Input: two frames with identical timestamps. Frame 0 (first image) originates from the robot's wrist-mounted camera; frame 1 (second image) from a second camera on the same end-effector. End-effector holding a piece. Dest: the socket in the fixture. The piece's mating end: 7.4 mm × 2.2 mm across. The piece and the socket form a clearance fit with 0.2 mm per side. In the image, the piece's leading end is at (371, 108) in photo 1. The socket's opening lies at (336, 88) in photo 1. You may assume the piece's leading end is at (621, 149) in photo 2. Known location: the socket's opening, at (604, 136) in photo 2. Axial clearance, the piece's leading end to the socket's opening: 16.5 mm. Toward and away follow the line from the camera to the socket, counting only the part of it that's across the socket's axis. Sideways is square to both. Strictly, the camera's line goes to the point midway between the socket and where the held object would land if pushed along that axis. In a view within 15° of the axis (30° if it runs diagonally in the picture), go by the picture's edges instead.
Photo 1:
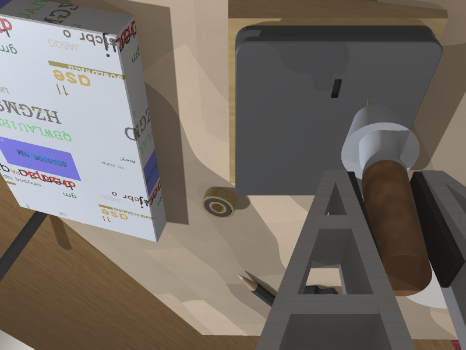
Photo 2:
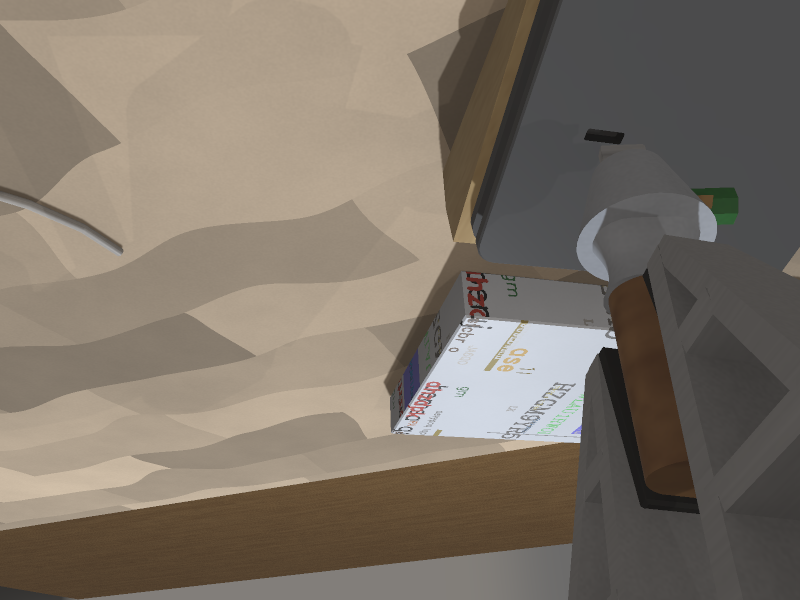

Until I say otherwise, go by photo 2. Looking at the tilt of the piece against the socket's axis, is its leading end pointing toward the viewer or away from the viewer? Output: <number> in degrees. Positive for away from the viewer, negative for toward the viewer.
-2
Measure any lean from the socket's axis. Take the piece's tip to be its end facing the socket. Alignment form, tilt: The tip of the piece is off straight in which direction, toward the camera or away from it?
The tip is off straight by 2° toward the camera.
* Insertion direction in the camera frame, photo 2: [-0.09, -0.69, 0.72]
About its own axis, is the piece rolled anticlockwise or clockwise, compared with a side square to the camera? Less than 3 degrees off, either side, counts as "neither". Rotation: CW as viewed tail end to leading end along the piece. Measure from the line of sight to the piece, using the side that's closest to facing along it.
Clockwise
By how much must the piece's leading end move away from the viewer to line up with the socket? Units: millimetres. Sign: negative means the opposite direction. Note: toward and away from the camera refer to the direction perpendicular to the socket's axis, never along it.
8
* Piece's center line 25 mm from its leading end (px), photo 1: (381, 162)
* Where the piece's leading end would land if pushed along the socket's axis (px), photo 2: (593, 101)
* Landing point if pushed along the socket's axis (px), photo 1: (359, 76)
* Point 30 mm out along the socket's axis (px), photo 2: (658, 233)
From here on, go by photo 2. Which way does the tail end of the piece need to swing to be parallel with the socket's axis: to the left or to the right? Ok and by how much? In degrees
9 degrees right
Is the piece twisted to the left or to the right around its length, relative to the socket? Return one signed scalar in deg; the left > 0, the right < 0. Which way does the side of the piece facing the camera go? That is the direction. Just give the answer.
15
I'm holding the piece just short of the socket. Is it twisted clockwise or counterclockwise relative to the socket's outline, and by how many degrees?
Counterclockwise, 15 degrees.
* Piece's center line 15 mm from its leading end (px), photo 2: (637, 211)
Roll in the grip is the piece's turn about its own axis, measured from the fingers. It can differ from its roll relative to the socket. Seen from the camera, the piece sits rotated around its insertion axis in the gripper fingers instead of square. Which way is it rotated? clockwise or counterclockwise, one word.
counterclockwise
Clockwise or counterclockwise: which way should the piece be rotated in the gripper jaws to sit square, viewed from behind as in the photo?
Clockwise
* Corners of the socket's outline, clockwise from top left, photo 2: (588, 128), (625, 133), (620, 144), (583, 140)
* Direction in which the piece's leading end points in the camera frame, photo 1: [0.14, -0.68, 0.72]
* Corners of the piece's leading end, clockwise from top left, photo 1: (366, 98), (374, 97), (375, 117), (367, 118)
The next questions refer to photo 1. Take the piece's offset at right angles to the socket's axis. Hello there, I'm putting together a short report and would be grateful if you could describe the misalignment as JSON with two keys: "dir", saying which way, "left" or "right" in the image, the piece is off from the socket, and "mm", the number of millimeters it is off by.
{"dir": "right", "mm": 8}
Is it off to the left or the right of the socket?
right
